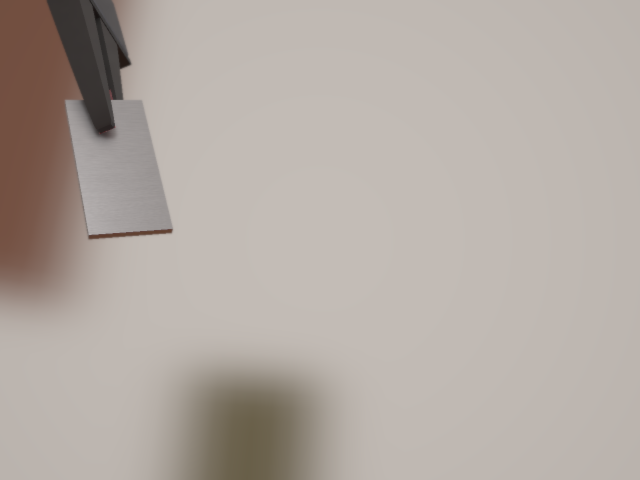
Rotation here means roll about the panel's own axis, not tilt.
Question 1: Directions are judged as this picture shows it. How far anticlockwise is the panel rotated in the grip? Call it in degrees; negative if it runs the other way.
-30
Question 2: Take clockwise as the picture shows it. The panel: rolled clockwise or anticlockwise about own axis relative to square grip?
Clockwise
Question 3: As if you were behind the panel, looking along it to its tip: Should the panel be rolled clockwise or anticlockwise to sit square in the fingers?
Clockwise
